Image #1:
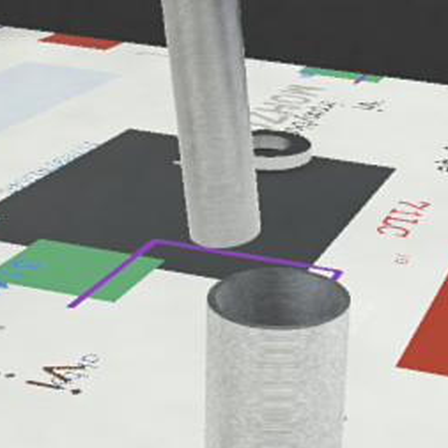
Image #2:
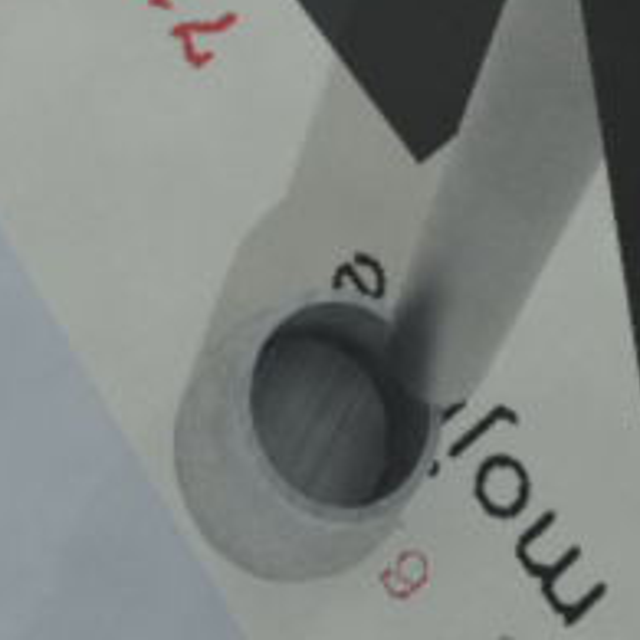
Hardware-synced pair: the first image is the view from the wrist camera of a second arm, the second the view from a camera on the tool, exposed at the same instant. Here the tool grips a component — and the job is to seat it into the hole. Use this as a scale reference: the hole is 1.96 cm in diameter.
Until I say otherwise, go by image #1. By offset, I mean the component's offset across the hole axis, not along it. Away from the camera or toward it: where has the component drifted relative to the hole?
Away from it
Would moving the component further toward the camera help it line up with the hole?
Yes
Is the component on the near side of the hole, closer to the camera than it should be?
No
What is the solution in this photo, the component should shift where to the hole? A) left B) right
B
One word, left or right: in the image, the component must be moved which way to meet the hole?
right
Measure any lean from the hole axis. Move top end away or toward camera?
away
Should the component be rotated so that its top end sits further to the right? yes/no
yes
